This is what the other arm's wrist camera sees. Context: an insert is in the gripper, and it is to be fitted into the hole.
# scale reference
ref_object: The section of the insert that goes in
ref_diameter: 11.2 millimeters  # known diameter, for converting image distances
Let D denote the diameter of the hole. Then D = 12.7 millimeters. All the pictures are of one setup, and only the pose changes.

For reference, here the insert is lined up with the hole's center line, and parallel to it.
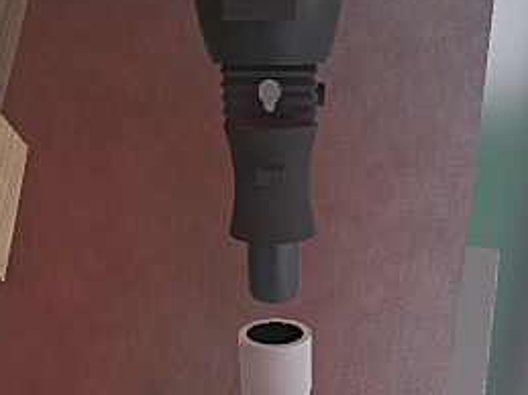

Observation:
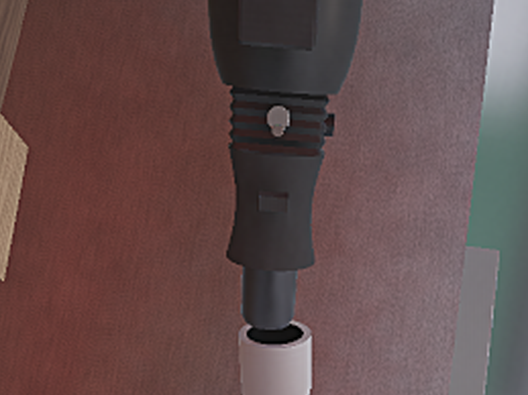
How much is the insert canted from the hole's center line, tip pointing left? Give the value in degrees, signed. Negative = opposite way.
5
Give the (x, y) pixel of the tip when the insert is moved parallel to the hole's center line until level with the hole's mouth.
(267, 343)
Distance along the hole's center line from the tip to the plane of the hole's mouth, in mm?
5.2 mm

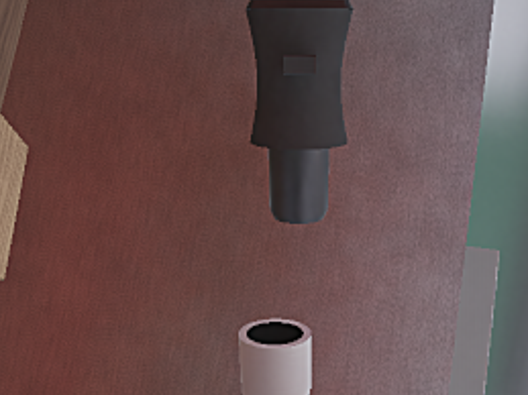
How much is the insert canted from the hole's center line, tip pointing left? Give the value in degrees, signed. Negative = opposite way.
0
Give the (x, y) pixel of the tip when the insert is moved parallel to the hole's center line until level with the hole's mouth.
(298, 341)
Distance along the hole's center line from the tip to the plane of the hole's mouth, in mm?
26.0 mm

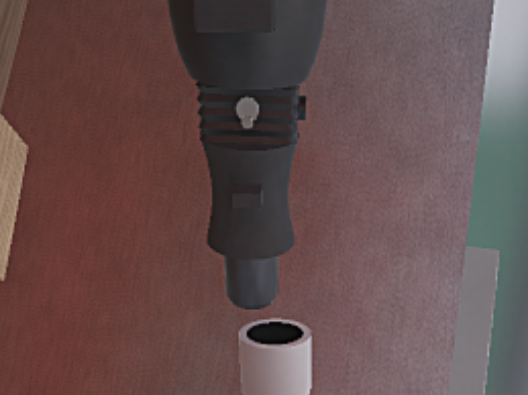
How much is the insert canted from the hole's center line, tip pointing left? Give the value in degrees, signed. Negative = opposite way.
1
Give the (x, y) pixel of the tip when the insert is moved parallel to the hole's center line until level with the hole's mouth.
(253, 332)
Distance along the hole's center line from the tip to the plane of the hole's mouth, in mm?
8.0 mm

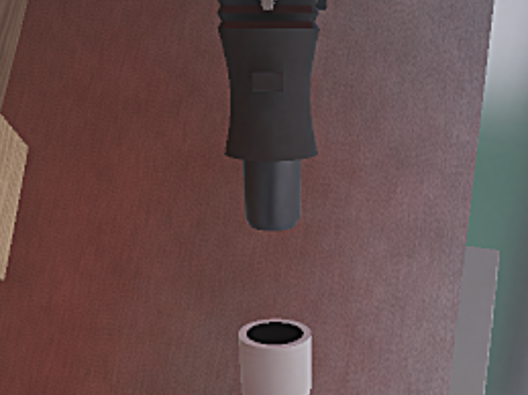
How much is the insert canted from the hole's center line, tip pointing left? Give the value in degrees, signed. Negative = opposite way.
0
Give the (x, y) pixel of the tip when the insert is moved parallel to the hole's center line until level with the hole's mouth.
(274, 331)
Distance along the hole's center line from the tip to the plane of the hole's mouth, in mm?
23.3 mm

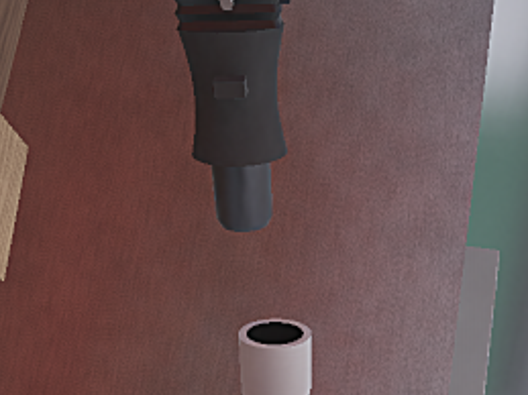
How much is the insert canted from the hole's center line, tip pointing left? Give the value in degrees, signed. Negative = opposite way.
-1
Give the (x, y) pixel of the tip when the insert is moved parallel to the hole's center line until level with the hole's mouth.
(249, 334)
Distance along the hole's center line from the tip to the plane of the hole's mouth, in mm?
24.1 mm

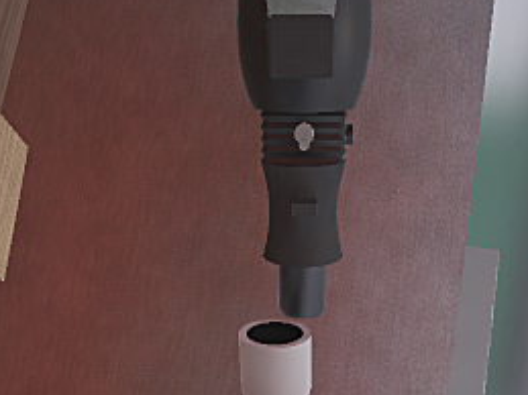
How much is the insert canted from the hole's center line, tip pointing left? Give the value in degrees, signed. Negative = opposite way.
0
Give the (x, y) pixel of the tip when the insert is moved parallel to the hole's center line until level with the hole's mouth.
(302, 313)
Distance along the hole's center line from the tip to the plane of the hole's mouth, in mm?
0.6 mm

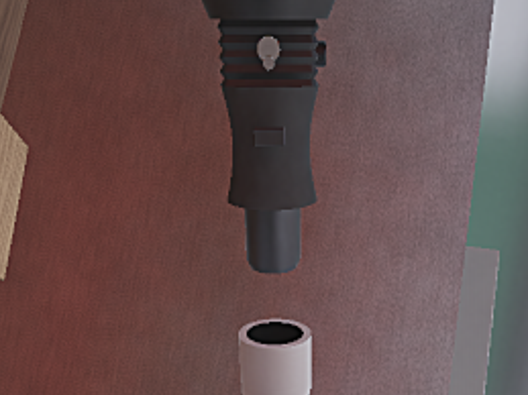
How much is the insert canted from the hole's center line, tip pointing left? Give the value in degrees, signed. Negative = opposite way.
0
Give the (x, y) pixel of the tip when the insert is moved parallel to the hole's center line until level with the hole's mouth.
(274, 333)
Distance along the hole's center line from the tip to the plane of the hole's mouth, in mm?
15.0 mm
